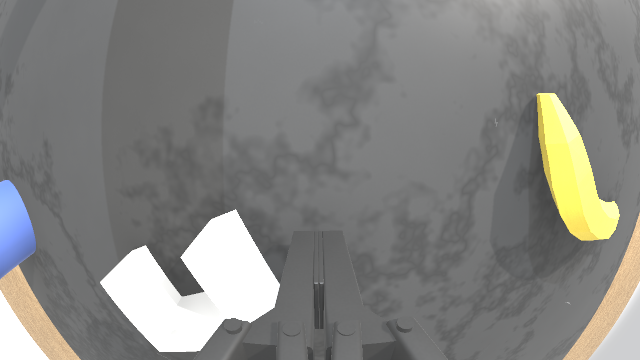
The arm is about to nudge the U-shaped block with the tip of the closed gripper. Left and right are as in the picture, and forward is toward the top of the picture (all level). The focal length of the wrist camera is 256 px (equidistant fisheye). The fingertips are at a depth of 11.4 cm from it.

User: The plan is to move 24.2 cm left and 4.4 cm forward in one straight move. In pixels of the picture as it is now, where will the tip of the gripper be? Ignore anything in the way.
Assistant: (16, 170)

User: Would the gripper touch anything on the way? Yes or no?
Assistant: Yes

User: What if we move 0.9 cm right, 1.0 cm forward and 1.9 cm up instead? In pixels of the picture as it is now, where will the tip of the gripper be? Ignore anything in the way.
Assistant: (343, 259)
